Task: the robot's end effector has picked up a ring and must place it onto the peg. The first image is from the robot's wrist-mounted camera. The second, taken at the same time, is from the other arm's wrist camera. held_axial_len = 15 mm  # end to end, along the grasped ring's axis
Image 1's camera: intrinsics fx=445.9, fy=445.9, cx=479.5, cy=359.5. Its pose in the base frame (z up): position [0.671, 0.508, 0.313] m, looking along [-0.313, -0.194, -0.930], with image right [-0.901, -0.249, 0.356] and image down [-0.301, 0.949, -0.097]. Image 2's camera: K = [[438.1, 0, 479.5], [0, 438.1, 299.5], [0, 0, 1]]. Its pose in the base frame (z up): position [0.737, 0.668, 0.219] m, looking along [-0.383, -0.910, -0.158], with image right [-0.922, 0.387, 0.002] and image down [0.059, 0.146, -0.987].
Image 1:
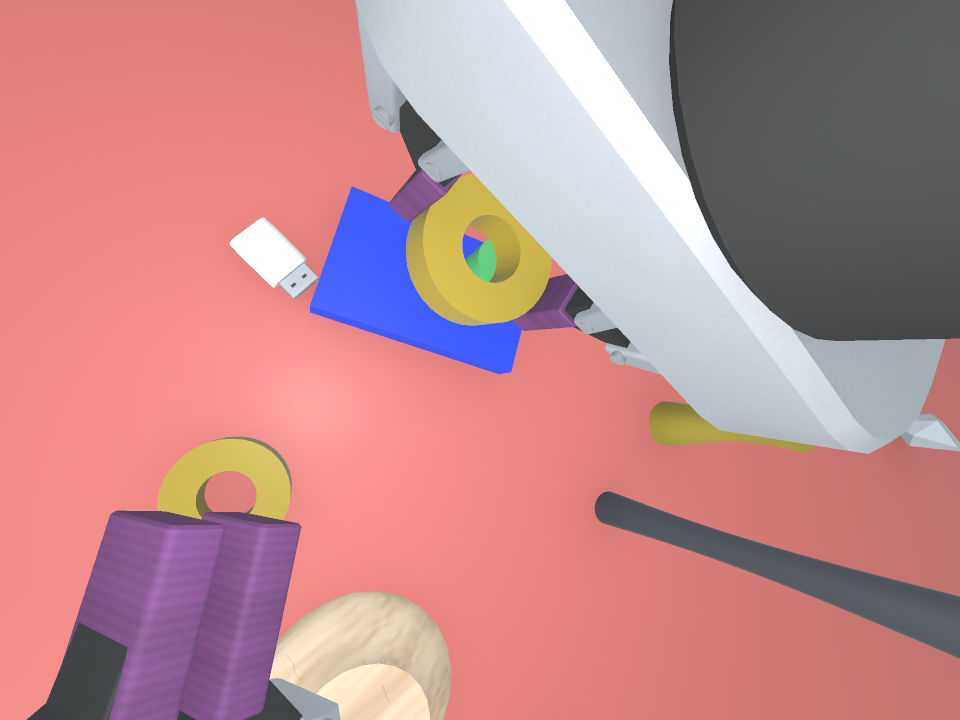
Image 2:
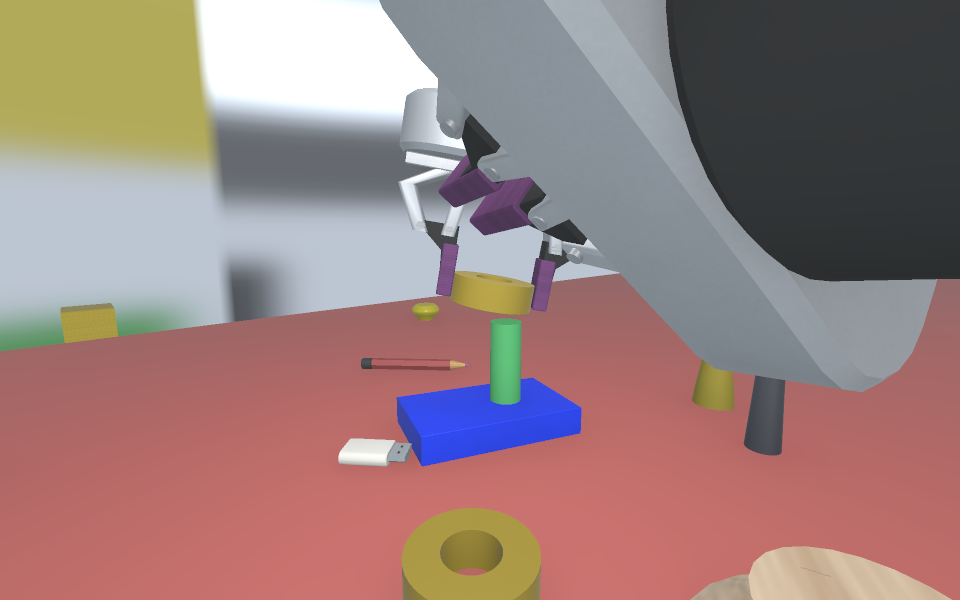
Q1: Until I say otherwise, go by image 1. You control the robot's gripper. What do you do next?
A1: Swing the ring's back end 8 deg left and 6 deg up in the image, pivoting on its leading end. Move the ring 17 mm right and 5 mm up in the image. Then push it straight on.
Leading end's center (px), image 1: (470, 258)
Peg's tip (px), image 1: (501, 260)
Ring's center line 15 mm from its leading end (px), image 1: (492, 249)
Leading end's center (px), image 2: (489, 305)
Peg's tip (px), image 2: (506, 321)
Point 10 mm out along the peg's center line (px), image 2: (506, 305)
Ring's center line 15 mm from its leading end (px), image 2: (494, 278)
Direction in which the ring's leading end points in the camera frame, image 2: [-0.17, 0.97, 0.16]
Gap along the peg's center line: 12 mm
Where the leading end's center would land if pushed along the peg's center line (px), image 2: (489, 326)
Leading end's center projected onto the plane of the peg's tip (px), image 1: (458, 269)
